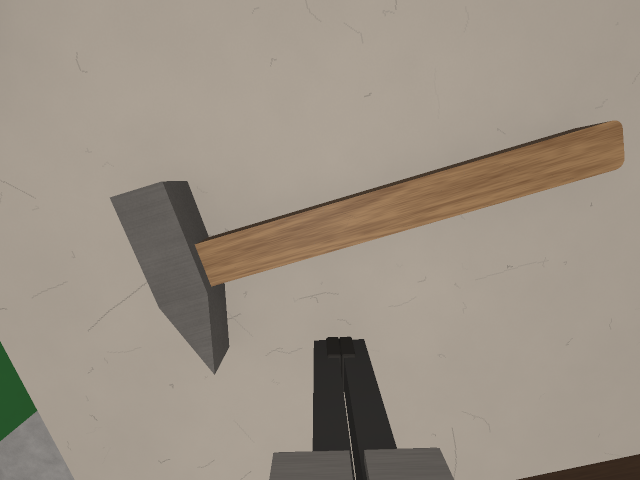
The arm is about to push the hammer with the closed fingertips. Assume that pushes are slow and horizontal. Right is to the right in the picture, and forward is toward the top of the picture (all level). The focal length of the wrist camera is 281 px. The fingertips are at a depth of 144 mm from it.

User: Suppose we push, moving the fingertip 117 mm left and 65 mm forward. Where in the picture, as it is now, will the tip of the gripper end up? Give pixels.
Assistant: (85, 228)

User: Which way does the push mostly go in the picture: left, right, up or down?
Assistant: left

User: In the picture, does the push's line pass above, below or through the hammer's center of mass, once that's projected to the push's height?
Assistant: Below it

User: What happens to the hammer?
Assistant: It slides, and turns clockwise by about 45° (seen from above).
